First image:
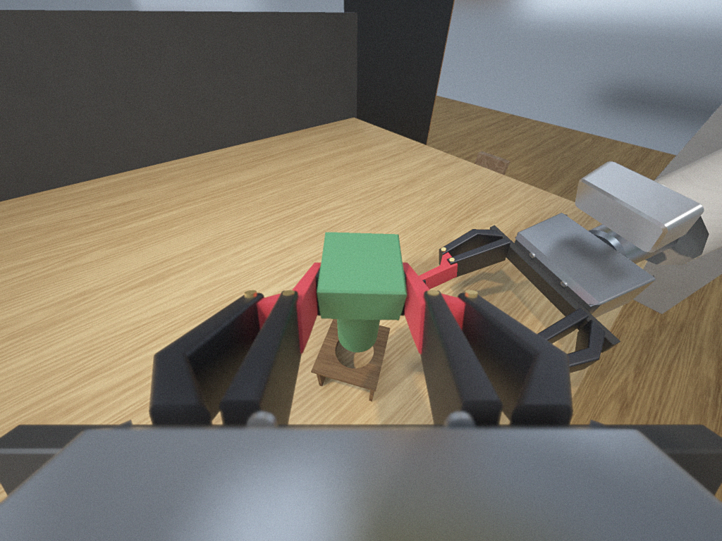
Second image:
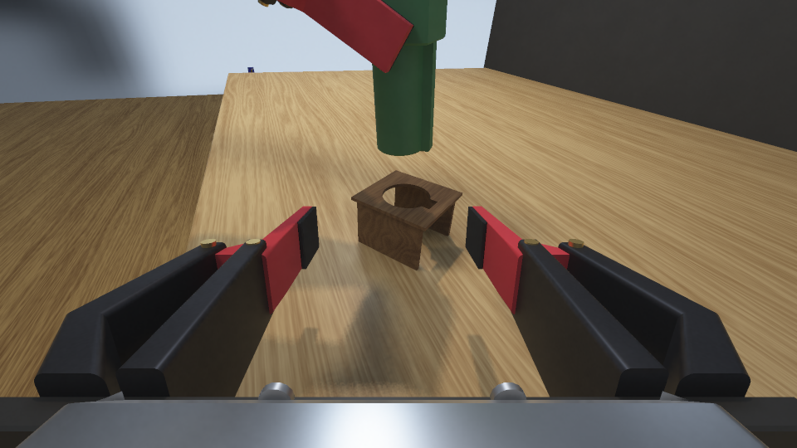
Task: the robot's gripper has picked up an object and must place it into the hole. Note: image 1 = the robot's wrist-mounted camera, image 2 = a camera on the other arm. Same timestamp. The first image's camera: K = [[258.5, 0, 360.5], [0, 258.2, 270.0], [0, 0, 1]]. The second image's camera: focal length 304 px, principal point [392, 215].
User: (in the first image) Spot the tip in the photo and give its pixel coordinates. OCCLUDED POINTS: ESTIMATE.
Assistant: [357, 334]
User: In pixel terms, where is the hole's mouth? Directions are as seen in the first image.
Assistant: [354, 349]
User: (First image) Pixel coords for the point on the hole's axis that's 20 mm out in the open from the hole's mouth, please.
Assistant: [354, 338]
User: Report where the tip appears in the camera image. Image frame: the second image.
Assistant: [400, 147]
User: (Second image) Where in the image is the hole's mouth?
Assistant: [406, 195]
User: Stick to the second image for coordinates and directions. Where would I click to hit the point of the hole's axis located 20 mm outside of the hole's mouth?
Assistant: [408, 169]
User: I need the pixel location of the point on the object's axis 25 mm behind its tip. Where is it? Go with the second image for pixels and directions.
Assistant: [399, 107]
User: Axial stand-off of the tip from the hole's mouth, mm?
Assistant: 35.6 mm
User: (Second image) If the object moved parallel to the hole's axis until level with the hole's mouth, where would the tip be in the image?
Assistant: [397, 195]
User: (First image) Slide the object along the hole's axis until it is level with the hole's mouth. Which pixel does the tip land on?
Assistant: [357, 355]
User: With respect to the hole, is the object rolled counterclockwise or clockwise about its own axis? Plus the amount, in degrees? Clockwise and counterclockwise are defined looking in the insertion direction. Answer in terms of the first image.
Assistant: counterclockwise, 16°
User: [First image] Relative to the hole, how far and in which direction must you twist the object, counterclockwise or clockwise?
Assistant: Twist it 16° clockwise.
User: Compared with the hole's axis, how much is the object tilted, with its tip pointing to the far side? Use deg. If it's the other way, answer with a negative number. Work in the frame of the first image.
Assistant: 4
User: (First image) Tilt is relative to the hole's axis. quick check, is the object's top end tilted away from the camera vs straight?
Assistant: no
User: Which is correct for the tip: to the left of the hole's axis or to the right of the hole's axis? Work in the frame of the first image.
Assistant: right
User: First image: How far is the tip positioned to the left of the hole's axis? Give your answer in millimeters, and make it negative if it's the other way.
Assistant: -2.4
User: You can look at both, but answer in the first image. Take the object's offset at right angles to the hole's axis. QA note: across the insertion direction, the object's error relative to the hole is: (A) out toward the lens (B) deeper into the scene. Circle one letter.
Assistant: A
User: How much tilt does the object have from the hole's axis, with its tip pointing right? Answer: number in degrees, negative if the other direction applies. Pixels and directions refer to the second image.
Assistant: 4
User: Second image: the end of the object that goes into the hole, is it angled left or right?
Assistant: right
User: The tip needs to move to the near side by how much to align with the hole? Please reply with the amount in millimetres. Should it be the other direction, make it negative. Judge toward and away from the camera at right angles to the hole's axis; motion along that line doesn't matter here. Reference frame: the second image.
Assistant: -0.8
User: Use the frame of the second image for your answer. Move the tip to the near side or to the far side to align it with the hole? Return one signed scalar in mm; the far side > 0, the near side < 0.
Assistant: 0.8
